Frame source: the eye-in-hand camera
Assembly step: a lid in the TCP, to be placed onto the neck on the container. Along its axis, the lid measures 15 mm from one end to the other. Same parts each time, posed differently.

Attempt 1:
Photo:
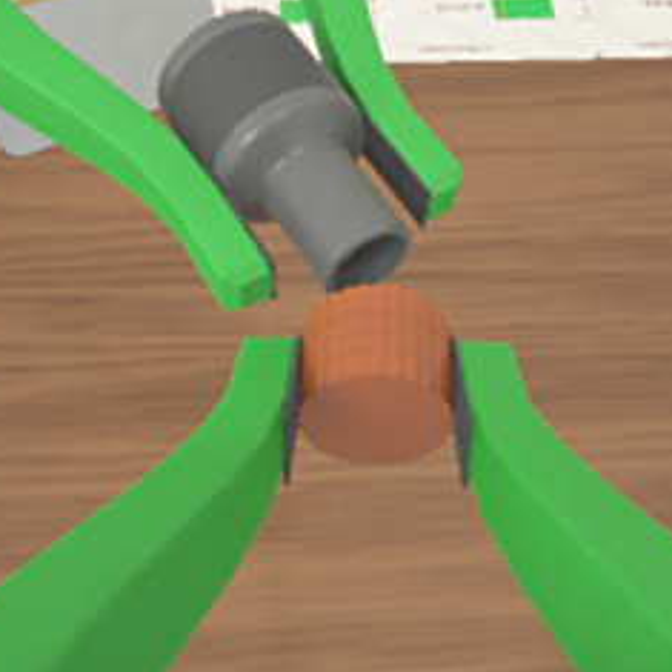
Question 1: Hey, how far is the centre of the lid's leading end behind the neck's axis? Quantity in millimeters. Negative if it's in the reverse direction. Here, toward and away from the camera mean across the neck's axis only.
-3
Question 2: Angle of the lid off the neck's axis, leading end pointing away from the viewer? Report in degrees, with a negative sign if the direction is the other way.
24

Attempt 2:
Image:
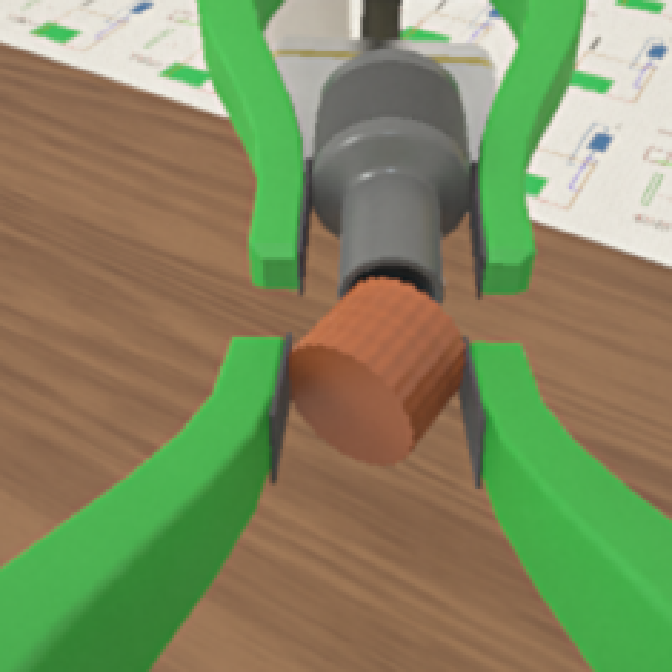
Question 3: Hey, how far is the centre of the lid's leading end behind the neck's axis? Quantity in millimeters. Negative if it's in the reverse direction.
1
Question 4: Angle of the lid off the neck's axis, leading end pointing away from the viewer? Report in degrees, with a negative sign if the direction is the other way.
6

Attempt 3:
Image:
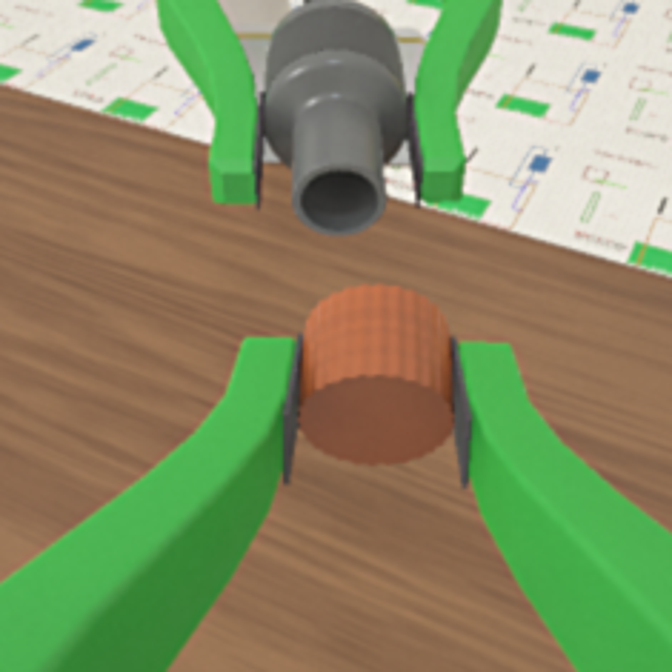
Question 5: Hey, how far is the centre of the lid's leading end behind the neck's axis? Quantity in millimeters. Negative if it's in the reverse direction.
2
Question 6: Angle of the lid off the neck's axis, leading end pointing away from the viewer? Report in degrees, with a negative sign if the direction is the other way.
-3

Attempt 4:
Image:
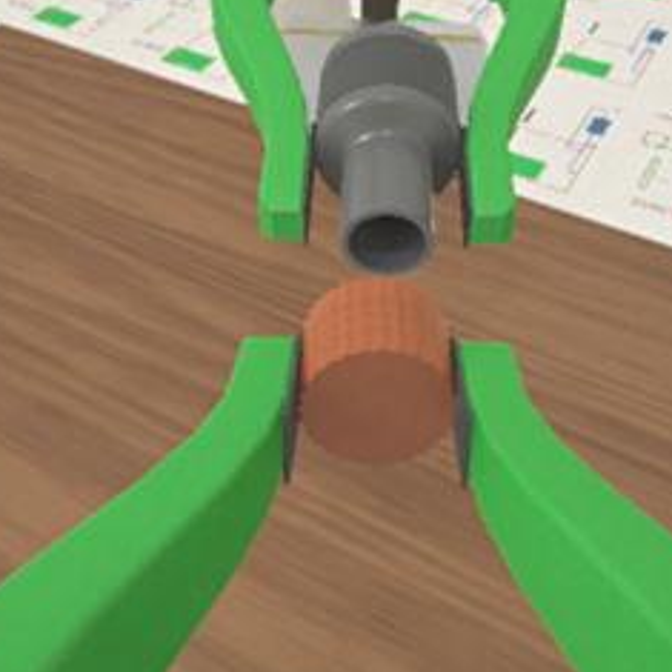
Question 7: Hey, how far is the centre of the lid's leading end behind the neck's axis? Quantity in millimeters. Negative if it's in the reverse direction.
-4
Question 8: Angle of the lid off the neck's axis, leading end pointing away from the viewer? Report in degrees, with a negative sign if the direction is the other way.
11

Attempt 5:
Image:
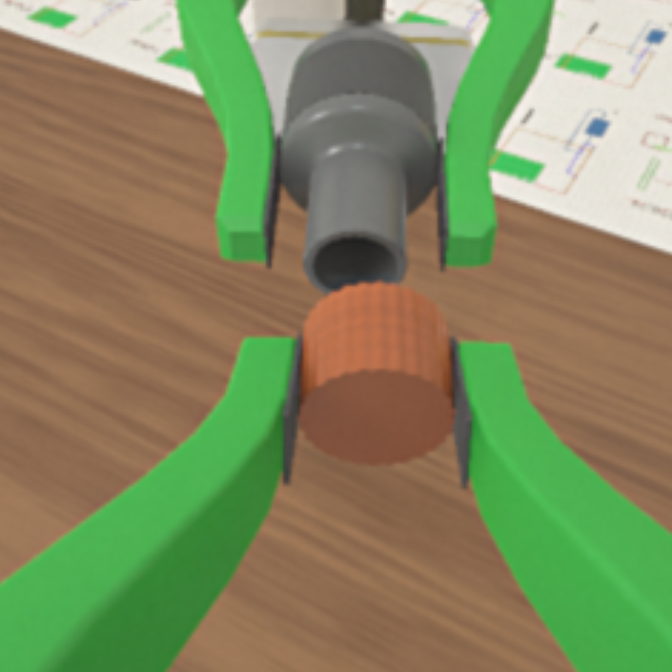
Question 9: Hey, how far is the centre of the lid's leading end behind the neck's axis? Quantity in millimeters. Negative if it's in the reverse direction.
1
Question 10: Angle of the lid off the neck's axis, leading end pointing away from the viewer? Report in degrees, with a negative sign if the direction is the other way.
3

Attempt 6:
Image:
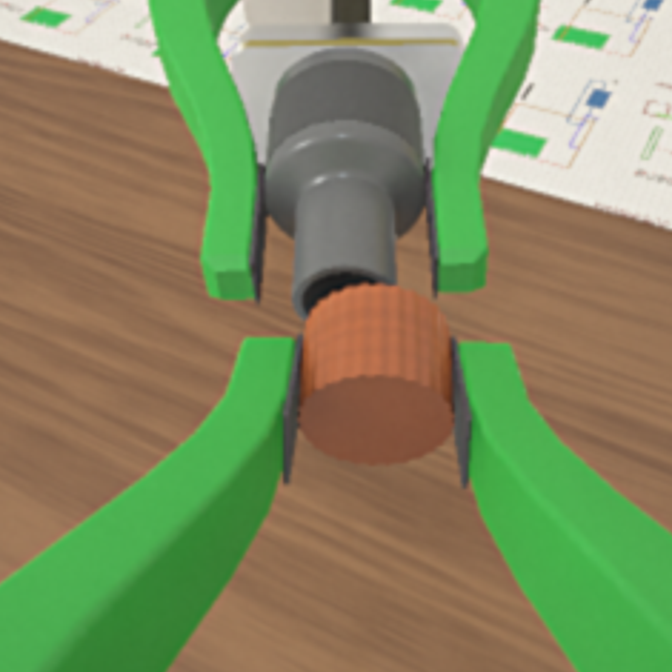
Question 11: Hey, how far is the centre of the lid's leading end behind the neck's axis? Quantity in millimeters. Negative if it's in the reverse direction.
0
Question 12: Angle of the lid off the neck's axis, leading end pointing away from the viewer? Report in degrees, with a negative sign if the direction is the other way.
1

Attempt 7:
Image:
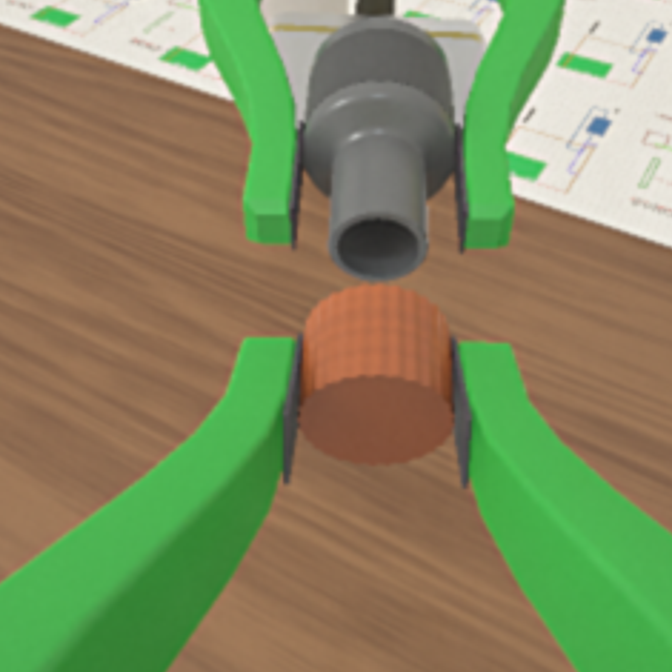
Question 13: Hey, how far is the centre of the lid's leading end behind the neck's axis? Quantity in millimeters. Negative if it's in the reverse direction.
0
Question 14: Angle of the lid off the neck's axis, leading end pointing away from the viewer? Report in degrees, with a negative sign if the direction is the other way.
0
